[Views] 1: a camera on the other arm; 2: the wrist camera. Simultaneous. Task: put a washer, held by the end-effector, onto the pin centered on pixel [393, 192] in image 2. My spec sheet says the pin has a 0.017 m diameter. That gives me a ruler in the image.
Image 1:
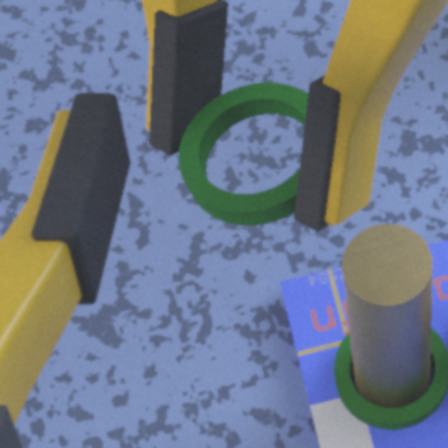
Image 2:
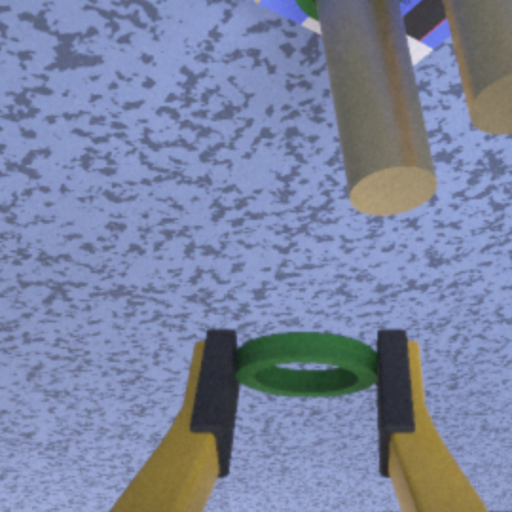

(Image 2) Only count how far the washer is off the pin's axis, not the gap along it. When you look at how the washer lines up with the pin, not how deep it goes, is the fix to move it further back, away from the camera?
No
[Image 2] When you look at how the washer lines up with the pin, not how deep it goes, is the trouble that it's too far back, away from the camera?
Yes
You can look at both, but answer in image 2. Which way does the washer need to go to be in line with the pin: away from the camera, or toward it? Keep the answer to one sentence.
It needs to go toward the camera.
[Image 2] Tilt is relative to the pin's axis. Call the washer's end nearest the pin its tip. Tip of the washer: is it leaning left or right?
Right.
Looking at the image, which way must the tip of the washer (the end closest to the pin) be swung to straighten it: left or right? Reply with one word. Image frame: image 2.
left
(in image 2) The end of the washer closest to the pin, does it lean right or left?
It leans right.
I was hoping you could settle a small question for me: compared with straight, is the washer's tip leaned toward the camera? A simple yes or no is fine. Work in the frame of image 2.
Yes
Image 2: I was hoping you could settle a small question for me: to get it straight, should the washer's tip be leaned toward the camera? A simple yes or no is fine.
No
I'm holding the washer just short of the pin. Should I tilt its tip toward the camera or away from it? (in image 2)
Away from the camera.
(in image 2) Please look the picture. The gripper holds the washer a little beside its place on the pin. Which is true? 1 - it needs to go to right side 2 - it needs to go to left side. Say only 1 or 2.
1
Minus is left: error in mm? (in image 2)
-21.0 mm
